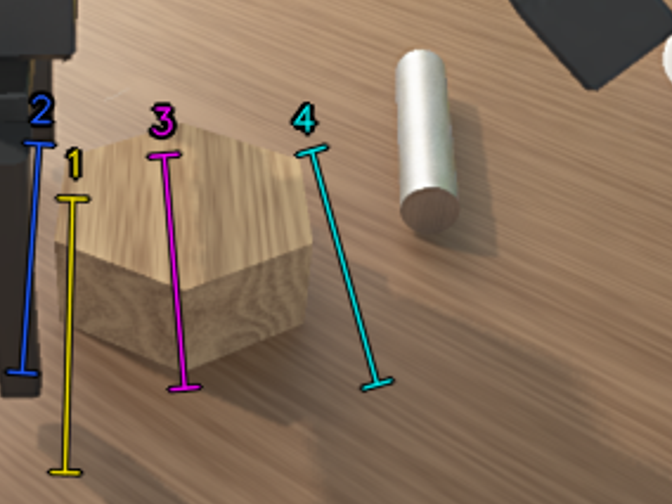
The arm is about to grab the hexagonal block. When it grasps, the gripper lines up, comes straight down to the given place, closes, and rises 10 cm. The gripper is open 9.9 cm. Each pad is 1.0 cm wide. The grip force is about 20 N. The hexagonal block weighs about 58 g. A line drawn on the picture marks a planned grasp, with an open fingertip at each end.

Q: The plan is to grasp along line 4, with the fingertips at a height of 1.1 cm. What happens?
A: The fingers miss it, and close on air.
